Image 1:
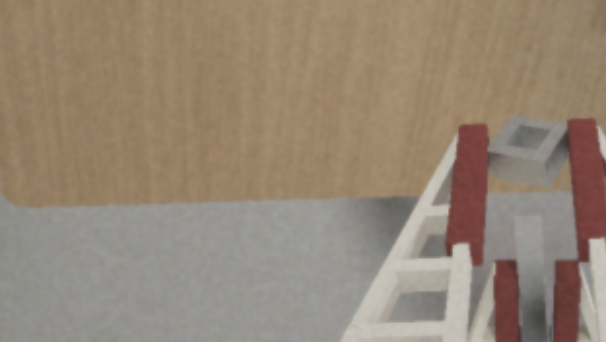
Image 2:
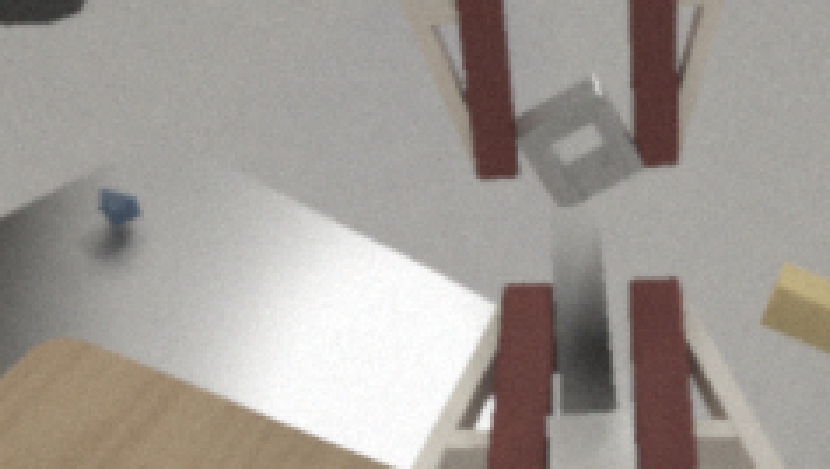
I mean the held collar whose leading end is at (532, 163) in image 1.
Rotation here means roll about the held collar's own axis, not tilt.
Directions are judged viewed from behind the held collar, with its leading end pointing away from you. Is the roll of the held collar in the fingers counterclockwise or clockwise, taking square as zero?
Clockwise

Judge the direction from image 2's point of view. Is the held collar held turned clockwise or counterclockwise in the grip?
Counterclockwise

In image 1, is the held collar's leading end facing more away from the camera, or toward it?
Away

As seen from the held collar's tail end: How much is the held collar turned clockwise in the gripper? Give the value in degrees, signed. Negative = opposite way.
25

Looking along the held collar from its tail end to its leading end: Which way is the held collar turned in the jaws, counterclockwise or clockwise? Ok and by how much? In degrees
Clockwise, 25 degrees
